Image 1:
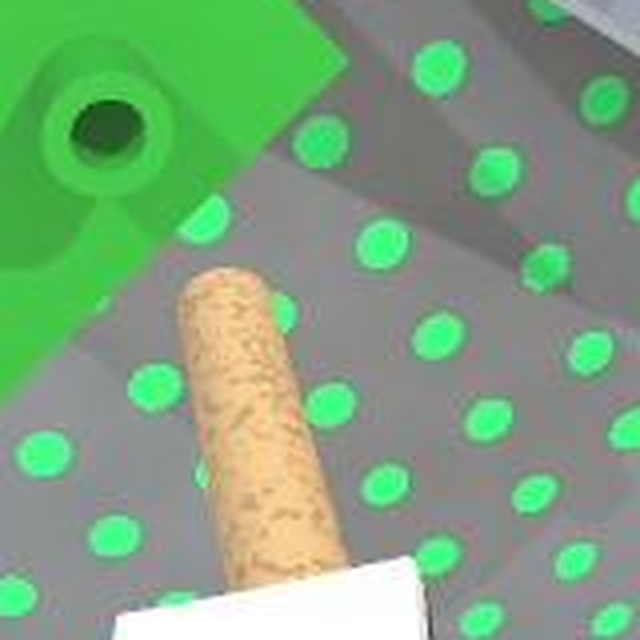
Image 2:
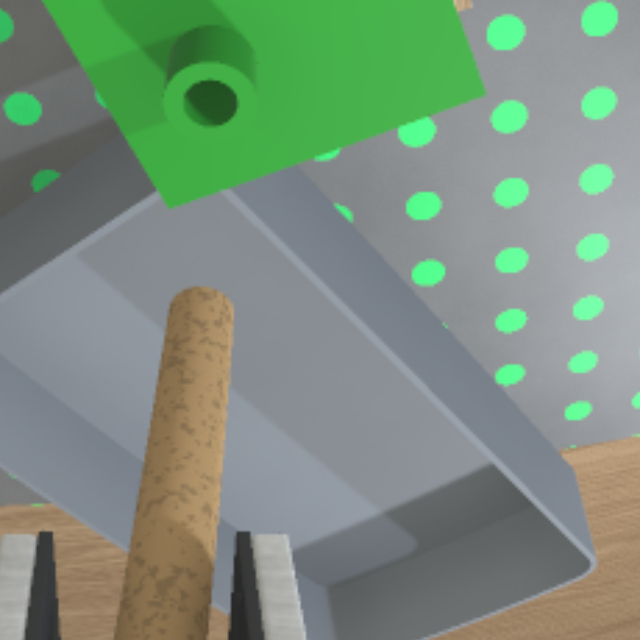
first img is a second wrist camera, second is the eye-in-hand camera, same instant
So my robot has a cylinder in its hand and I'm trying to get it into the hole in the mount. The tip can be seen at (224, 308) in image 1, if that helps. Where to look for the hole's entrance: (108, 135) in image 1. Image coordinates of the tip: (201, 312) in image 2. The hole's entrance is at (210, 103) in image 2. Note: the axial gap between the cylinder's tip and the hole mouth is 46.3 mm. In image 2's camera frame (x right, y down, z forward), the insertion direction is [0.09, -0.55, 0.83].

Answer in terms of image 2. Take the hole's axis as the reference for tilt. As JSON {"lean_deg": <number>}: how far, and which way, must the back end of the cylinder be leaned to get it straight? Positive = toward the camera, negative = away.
{"lean_deg": -6.6}
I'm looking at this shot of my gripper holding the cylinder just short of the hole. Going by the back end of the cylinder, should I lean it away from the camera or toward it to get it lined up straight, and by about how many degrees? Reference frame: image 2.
Away from the camera, 6.6°
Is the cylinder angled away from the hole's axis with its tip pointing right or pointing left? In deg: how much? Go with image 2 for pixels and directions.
1.9° right
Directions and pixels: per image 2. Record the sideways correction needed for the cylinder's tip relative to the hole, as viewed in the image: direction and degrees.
Left, 1.9°
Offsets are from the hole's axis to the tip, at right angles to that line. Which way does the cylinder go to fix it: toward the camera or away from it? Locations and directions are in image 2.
Toward the camera, 3.8 mm.
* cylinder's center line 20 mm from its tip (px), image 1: (256, 445)
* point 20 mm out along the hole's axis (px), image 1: (136, 206)
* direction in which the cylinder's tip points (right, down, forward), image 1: [-0.18, -0.38, 0.91]
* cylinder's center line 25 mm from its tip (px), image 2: (185, 445)
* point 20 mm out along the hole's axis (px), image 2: (206, 173)
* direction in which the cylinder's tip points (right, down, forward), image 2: [0.12, -0.45, 0.88]
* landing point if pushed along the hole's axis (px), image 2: (212, 123)
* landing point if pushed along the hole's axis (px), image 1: (137, 121)
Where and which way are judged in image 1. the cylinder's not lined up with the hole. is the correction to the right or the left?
to the left
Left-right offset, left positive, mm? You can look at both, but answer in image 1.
-3.9 mm
